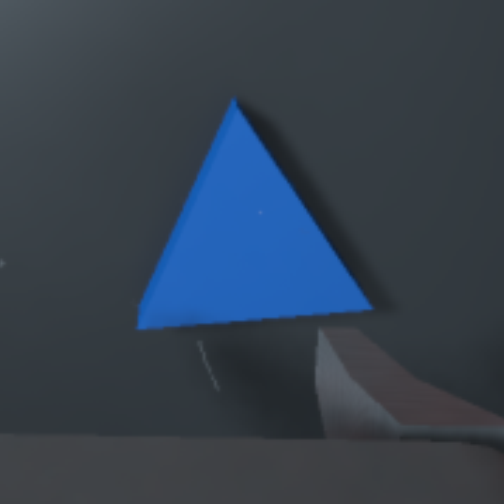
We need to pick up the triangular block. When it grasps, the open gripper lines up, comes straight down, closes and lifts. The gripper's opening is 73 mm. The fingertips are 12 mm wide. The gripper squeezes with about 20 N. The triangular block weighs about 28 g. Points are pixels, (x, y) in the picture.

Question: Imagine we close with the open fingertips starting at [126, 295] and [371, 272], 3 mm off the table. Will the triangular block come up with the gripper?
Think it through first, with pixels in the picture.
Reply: Way in: clear.
The fingers overlap it by 13 mm from their tips.
Width at the pads: 66 mm
Once gripped, the pads press on it head-on.
Weight: about 28 g
Center of mass: [247, 241], 18 mm horizontally from the middle of where it's gripped
The pads can hold that.
Answer: Yes.
